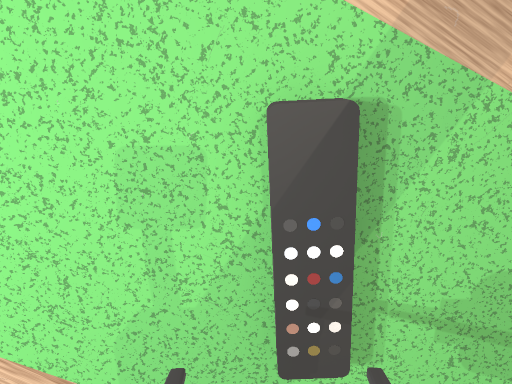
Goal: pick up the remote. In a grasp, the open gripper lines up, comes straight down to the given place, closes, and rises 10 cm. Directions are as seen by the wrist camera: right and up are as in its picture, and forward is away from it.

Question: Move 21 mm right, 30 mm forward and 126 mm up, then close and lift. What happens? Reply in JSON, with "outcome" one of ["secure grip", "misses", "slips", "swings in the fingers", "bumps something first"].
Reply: {"outcome": "misses"}
